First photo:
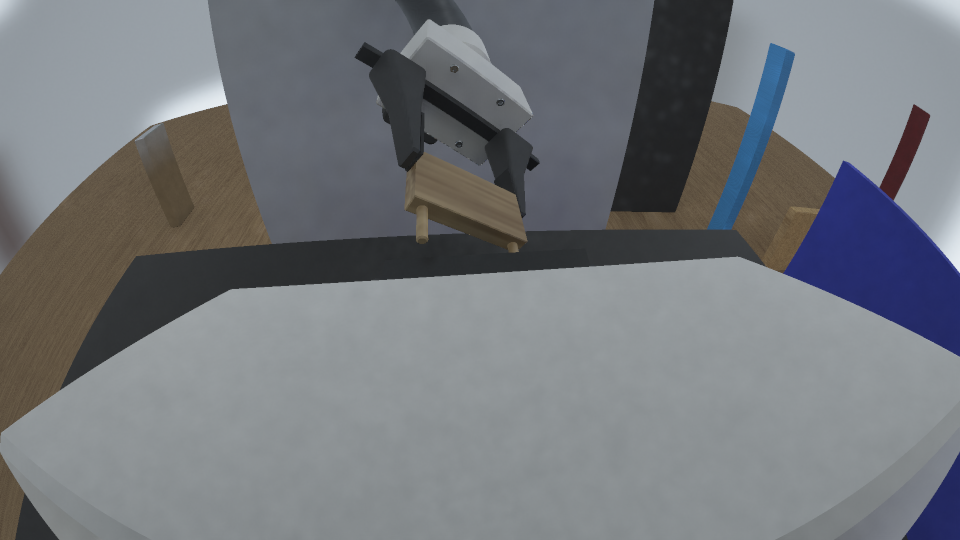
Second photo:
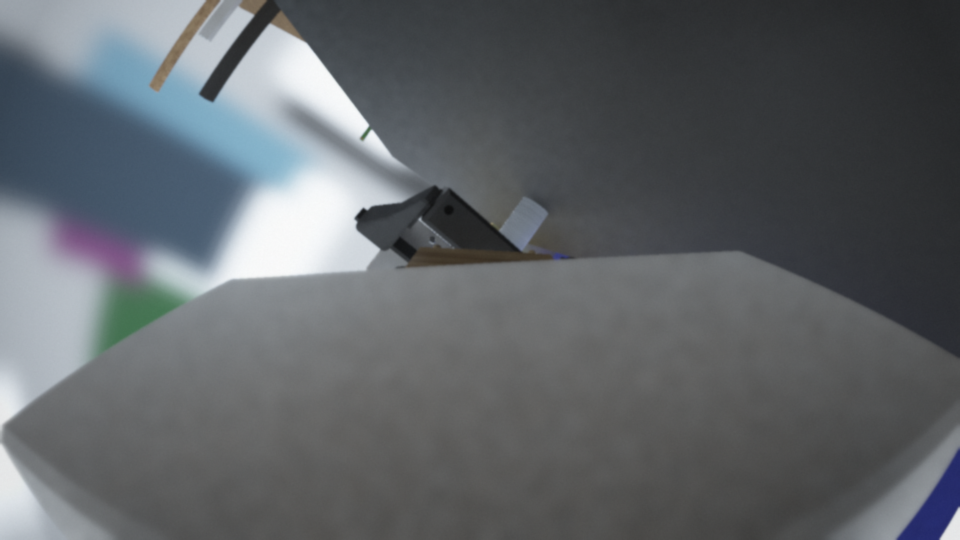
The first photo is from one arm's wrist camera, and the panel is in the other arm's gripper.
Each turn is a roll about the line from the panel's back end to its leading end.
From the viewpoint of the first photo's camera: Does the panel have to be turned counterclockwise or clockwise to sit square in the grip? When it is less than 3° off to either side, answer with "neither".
Clockwise
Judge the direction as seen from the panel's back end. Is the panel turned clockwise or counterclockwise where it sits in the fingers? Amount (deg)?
7° clockwise
